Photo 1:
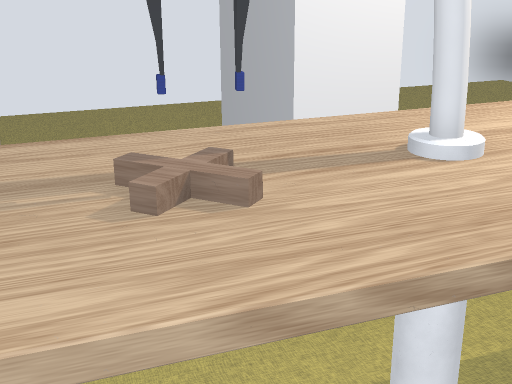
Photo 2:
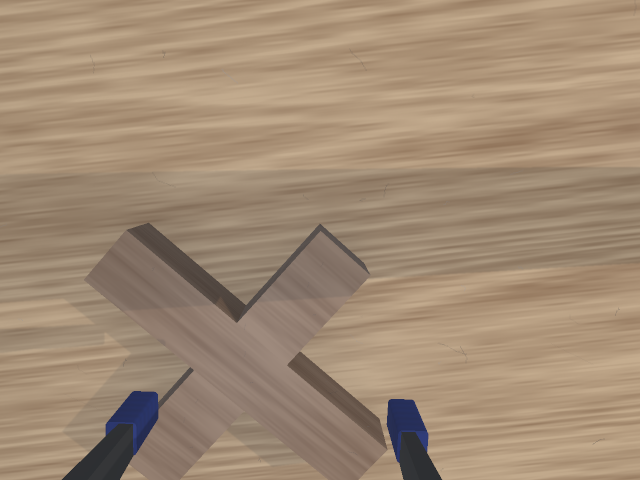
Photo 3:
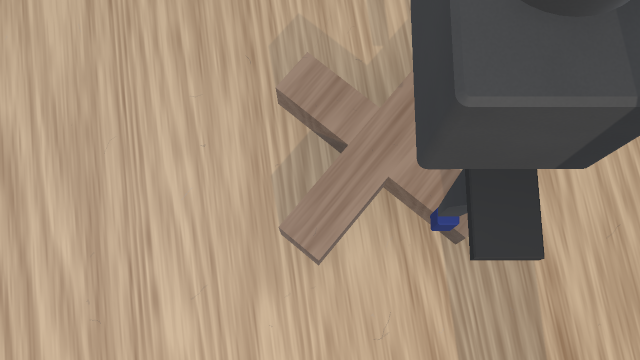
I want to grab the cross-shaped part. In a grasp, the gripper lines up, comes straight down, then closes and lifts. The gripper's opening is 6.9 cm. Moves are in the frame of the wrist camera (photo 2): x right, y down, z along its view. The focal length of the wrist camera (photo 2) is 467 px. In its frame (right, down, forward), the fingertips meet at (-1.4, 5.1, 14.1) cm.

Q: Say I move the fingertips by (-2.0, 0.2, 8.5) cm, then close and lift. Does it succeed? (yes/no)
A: yes

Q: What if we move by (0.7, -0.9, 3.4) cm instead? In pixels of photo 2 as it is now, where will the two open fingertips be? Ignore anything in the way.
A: (209, 348) and (394, 354)

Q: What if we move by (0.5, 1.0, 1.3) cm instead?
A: (186, 423) and (395, 429)

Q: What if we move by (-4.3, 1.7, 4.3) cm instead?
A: (86, 409) and (261, 415)

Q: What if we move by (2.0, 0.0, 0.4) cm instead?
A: (227, 401) and (448, 407)

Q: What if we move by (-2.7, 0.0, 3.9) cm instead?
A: (124, 369) and (303, 375)

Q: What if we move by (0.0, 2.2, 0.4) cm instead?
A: (163, 470) and (385, 476)
